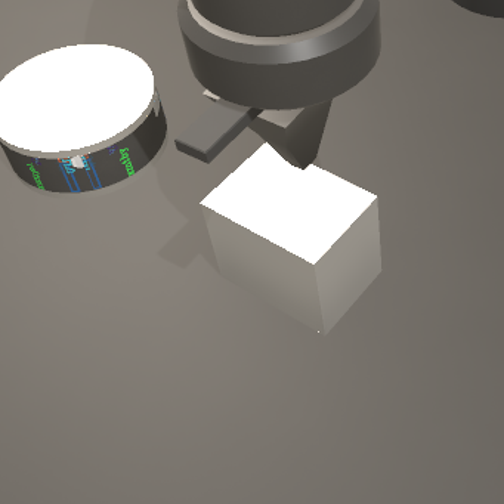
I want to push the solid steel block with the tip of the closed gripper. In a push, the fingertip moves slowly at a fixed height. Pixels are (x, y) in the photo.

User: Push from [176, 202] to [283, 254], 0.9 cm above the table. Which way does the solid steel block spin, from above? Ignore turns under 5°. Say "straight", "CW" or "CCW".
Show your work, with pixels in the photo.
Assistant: In the photo, it goes mostly right.
The center of mass is at [295, 238]. Projected to the push's height, it's at [299, 261].
The push's line passes through the center of mass.
Pushing right, through the center of mass, slides it with almost no turn.
Answer: straight
